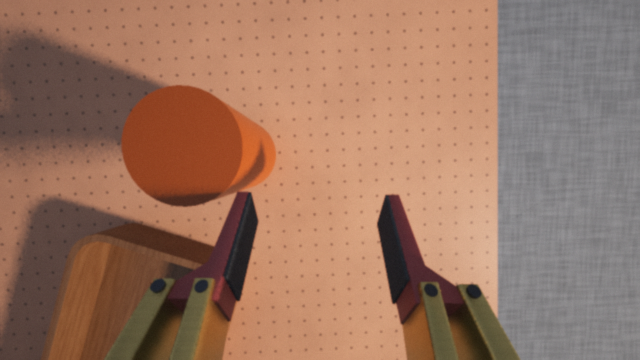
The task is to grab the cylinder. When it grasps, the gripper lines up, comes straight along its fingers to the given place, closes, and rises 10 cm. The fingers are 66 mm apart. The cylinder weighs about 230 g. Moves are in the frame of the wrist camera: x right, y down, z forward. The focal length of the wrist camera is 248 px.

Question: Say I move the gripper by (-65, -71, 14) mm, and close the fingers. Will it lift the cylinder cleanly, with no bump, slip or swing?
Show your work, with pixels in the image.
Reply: Open fingertips: (150, 82) and (264, 85)
Their height above the table: 68 mm
Way in: clear.
The fingers overlap it by 44 mm from their tips.
Width at the pads: 58 mm
Once gripped, the pads press on it about 5° from head-on.
Weight: about 230 g
Center of mass: (220, 151)
The pads can hold that.
Answer: Yes.
